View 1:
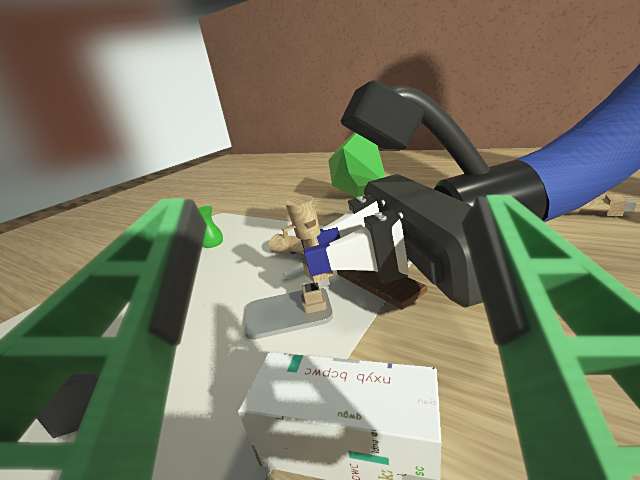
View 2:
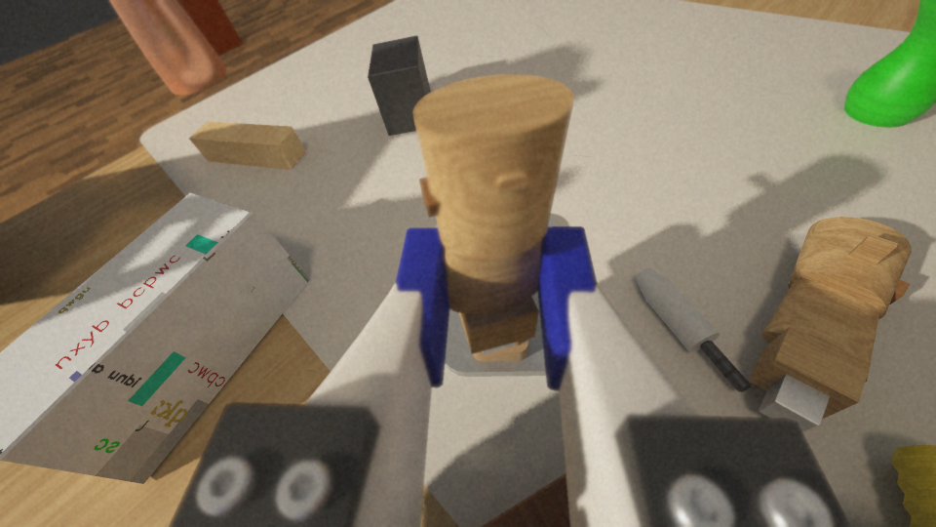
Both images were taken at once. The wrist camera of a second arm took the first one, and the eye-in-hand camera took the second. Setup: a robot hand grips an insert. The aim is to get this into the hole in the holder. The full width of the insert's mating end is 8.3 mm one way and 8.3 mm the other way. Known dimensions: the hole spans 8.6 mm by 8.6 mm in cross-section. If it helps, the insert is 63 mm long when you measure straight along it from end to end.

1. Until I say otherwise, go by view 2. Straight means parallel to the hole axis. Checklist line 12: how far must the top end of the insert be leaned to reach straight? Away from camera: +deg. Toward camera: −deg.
-3.7°
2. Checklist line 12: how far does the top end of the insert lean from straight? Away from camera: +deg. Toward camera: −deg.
3.7°
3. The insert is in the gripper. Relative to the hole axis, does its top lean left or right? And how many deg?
right, 5.7 degrees
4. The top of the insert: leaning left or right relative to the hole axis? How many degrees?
right, 5.7 degrees
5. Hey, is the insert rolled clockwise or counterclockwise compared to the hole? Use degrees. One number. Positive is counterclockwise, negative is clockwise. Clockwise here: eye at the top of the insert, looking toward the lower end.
17.7
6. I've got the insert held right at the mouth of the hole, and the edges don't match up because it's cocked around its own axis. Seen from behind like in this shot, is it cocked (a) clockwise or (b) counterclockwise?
b
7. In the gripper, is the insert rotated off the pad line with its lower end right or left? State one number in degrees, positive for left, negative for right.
0.0
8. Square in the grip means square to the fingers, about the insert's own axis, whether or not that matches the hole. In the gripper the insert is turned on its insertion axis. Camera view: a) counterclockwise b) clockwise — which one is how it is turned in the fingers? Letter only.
a
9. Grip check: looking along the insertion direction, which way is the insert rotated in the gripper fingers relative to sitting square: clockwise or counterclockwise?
Counterclockwise
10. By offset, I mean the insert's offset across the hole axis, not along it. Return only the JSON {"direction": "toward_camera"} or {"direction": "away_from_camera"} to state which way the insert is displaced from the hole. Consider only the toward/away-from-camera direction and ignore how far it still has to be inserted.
{"direction": "toward_camera"}
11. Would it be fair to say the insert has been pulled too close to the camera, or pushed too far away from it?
pulled
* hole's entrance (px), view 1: [311, 287]
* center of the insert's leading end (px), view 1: [322, 284]
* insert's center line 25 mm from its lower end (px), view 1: [313, 253]
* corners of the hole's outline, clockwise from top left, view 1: [304, 285], [316, 283], [318, 289], [305, 292]
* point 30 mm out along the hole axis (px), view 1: [303, 250]
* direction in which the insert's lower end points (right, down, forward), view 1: [0.24, 0.90, 0.36]
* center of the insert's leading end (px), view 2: [494, 336]
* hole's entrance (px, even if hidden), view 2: [495, 311]
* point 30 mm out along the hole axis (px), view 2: [483, 241]
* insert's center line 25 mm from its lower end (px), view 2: [494, 276]
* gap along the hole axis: 0.8 mm
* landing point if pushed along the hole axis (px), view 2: [494, 338]
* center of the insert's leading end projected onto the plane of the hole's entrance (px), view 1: [322, 285]
